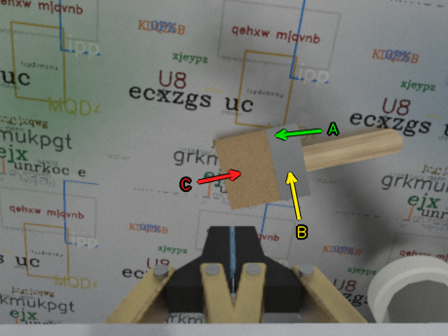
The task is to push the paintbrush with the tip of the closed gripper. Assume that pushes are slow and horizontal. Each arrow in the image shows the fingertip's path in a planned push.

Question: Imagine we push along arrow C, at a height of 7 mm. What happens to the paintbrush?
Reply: It slides along with almost no turn.
